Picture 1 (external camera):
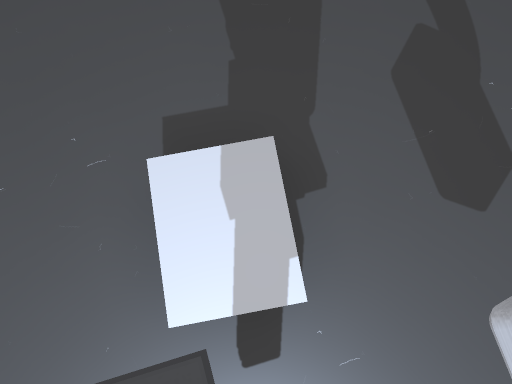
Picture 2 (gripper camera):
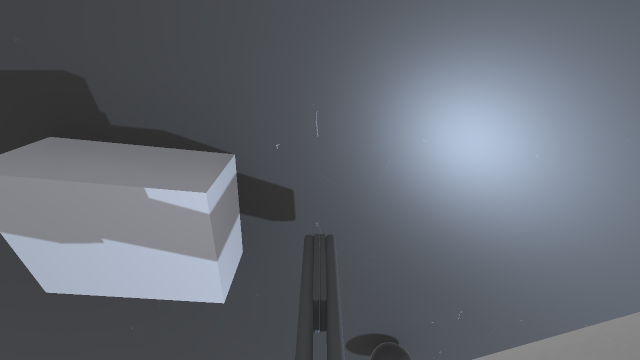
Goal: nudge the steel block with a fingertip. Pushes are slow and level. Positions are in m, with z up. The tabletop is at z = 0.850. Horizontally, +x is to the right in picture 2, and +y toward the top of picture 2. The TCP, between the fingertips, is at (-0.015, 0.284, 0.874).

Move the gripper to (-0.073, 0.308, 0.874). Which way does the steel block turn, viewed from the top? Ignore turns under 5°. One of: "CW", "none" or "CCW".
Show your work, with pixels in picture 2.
The push goes from (319, 249) to (177, 206).
In picture 2, it goes mostly left.
The center of mass is at (140, 223). Projected to the push's height, it's at (128, 235).
The push's line passes above the center of mass.
Pushing left, above the center of mass, turns it counterclockwise.
Answer: CCW
